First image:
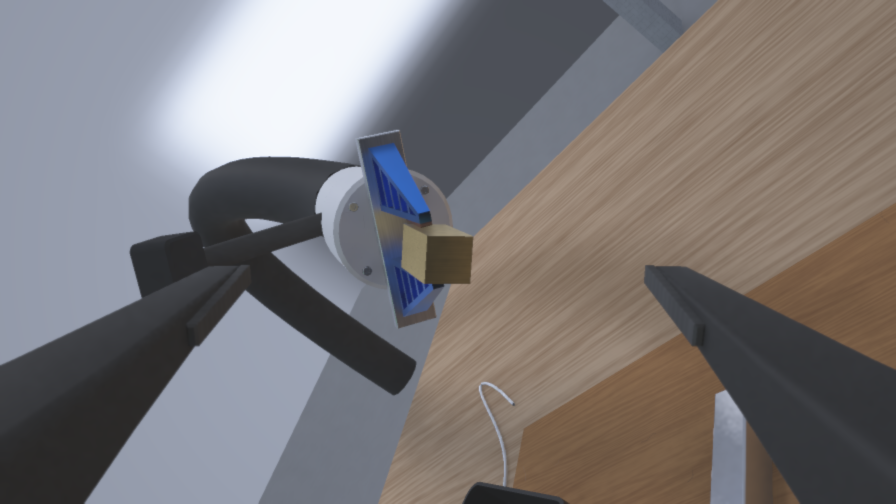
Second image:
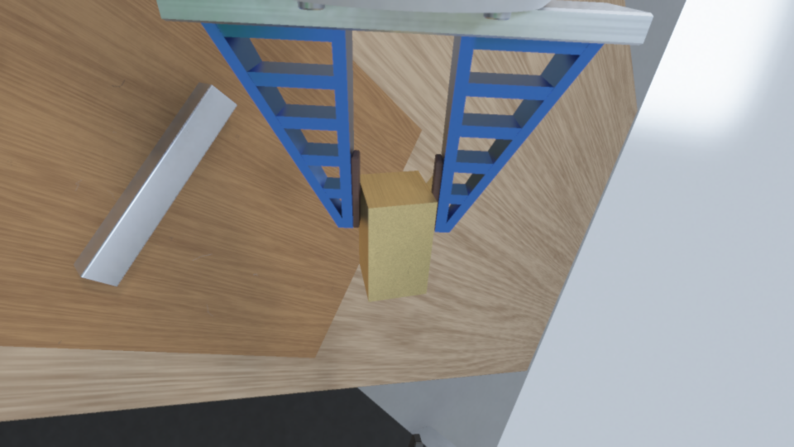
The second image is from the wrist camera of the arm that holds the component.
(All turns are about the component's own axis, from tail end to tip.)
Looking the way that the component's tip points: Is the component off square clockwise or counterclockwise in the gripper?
counterclockwise
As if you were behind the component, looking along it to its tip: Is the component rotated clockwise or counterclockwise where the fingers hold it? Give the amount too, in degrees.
15° counterclockwise
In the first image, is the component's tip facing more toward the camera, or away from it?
toward
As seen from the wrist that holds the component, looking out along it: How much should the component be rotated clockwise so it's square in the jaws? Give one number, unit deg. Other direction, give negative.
+15
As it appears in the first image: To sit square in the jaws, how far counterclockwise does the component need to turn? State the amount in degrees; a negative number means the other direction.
+15
